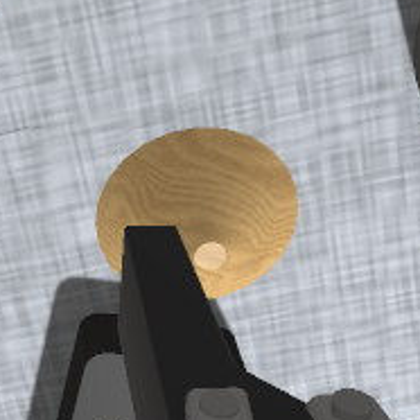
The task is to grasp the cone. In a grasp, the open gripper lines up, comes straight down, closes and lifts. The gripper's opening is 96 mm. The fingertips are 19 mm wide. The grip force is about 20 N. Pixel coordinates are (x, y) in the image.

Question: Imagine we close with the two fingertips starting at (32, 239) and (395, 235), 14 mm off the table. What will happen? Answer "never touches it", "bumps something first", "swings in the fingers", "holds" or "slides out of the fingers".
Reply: slides out of the fingers
